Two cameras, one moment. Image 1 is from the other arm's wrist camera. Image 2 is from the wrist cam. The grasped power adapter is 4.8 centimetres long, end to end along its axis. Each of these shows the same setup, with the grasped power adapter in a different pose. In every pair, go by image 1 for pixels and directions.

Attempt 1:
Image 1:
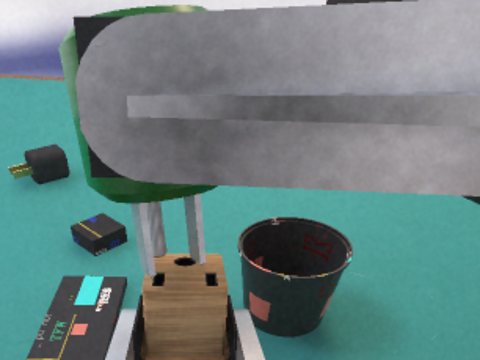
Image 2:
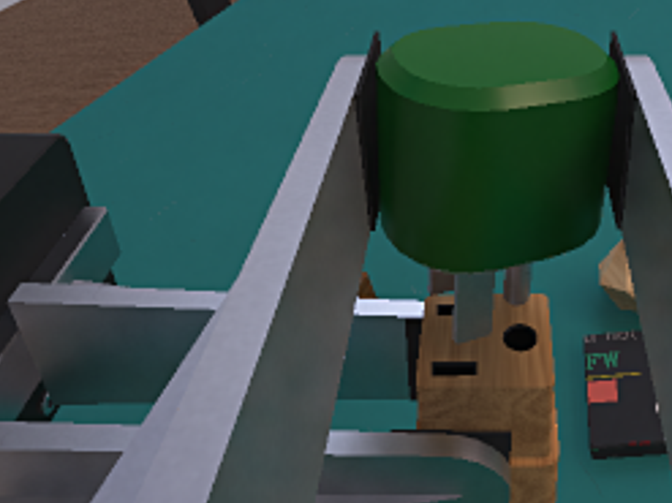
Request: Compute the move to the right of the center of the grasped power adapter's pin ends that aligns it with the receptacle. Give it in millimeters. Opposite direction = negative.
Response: 4.7
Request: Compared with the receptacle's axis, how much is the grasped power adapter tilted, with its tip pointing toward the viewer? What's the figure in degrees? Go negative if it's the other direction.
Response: 3
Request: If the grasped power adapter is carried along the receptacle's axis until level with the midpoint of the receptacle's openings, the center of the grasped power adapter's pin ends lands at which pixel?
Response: (166, 270)

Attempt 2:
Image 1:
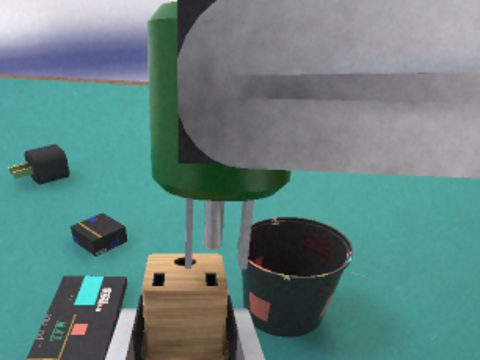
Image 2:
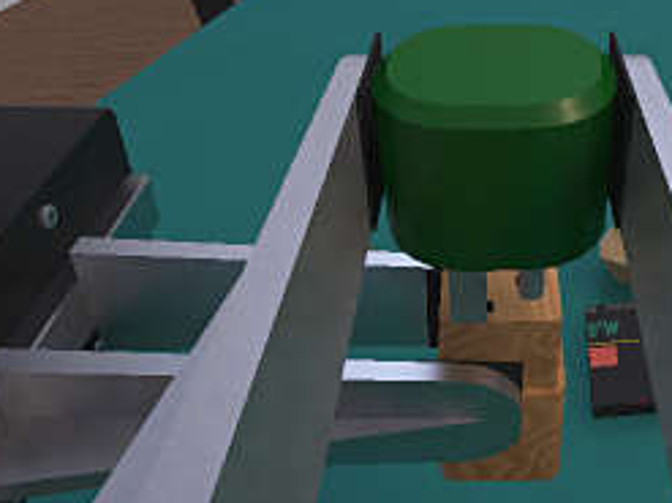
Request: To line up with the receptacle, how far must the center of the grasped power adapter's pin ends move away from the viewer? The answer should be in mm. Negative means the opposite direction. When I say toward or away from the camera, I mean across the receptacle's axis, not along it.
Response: 0.0
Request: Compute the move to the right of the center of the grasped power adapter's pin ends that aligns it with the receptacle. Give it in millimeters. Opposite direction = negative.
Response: -7.1
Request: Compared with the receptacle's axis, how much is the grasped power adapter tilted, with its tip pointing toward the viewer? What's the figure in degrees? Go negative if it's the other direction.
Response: -1
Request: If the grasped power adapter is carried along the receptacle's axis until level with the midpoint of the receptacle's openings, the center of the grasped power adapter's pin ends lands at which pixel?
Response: (213, 271)
